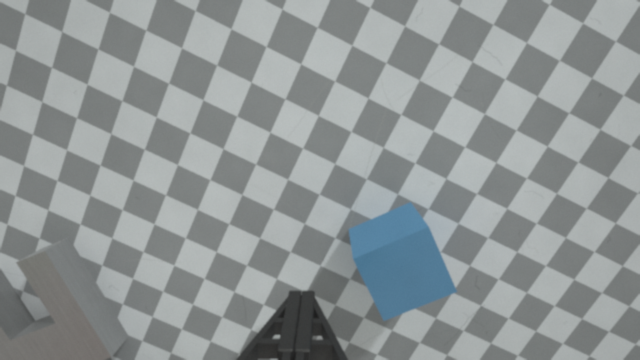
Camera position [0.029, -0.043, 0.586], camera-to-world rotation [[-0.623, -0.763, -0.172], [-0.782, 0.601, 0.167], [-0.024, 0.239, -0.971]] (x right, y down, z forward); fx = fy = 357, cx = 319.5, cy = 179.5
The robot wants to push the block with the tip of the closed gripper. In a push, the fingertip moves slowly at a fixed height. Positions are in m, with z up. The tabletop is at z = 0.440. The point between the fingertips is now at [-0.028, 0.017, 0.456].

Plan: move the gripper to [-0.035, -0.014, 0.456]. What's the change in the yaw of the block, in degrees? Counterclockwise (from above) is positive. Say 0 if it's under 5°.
0

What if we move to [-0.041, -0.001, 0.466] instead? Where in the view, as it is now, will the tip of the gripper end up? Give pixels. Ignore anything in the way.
[357, 312]

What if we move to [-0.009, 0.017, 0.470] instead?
[266, 284]

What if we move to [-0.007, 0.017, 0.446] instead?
[272, 250]
